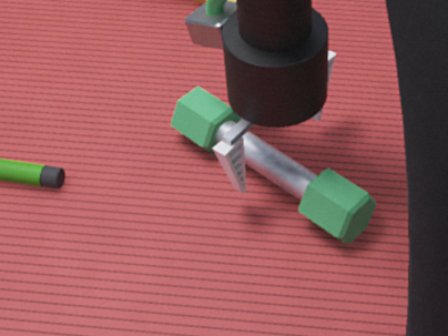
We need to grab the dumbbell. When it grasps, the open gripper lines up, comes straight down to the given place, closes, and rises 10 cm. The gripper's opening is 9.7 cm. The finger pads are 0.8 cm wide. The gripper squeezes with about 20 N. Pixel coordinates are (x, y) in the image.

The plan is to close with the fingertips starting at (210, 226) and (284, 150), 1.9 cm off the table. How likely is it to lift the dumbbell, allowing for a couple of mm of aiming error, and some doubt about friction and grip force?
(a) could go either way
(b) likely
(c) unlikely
a
